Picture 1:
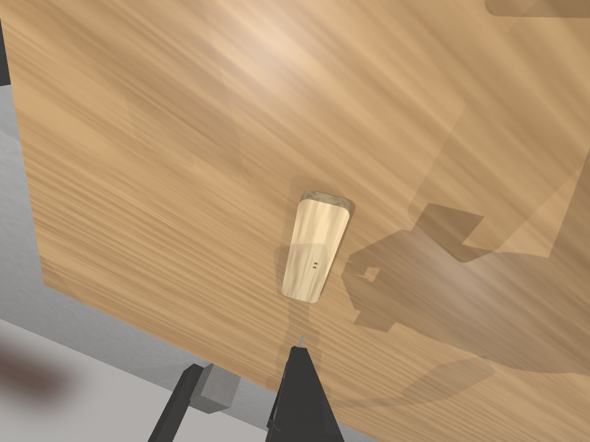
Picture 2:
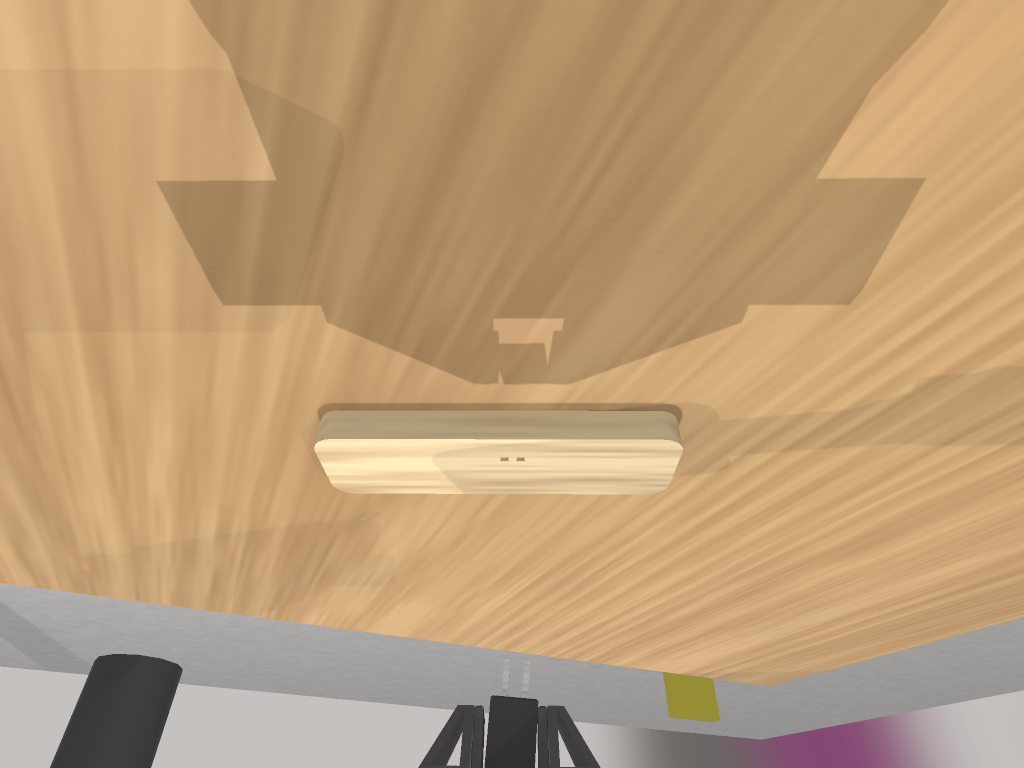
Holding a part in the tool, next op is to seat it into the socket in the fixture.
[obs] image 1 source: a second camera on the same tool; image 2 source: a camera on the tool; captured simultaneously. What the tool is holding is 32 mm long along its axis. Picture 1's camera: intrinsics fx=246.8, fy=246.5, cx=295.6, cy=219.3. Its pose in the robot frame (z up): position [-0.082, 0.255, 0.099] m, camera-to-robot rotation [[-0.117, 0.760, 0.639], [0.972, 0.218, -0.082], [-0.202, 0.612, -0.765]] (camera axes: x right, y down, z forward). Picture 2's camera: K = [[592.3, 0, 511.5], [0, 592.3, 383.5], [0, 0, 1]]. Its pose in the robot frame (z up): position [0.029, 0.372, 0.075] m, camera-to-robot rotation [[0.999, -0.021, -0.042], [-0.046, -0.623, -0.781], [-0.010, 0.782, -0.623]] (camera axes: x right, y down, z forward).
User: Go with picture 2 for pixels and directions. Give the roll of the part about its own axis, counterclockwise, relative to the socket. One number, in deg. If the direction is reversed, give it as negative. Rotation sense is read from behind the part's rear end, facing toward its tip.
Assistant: 0.0
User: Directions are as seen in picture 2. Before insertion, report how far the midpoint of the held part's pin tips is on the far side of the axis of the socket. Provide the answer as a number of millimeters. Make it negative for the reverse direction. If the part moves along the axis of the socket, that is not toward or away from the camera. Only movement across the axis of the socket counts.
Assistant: -0.3
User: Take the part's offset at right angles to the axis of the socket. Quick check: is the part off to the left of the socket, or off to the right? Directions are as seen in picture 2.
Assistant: It's off to the right.
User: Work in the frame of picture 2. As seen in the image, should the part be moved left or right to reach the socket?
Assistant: Left
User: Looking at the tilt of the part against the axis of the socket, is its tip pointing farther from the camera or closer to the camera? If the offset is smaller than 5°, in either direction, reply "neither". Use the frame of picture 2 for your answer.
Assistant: Closer
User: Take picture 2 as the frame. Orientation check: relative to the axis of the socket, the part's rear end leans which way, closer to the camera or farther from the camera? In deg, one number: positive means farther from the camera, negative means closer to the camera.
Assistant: 7.2
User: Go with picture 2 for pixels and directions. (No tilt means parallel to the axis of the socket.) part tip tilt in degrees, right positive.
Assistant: 4.1
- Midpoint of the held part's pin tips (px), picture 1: (301, 338)
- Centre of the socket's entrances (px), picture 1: (315, 265)
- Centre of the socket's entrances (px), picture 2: (512, 459)
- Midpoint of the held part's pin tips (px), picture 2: (517, 658)
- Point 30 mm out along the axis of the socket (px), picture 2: (510, 597)
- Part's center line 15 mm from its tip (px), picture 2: (510, 759)
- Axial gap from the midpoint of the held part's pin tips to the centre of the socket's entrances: 40.6 mm
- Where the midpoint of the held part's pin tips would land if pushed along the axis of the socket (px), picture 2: (518, 459)
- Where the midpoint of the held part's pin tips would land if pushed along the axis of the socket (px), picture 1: (315, 267)
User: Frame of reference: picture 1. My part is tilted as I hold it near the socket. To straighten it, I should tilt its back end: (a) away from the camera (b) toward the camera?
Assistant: a
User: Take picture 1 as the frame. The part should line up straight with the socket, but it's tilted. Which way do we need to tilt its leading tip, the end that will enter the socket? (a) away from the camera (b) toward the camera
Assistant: b
